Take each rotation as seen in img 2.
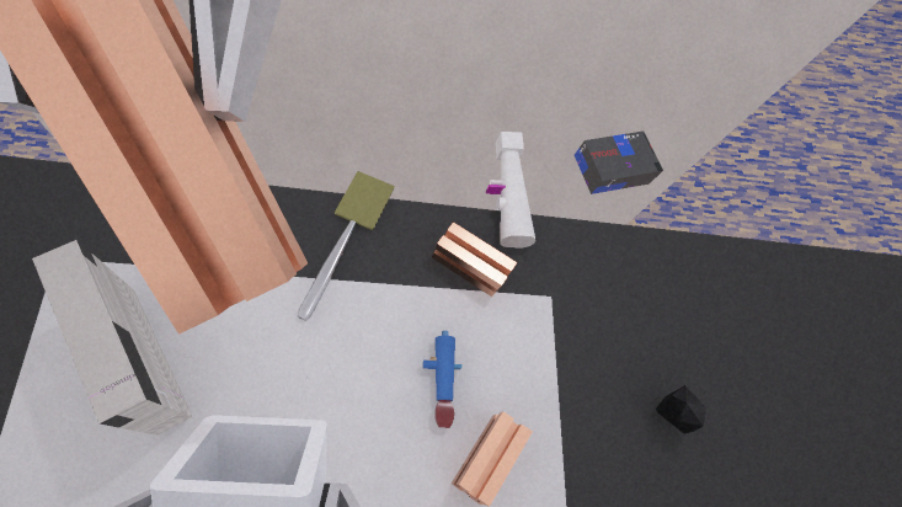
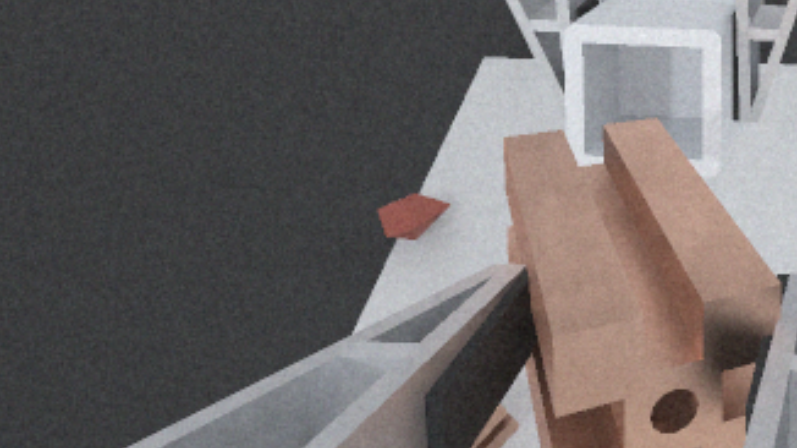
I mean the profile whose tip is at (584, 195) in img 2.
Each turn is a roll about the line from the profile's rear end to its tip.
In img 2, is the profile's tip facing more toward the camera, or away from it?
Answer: away
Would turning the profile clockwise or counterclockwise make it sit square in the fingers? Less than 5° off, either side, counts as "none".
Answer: none
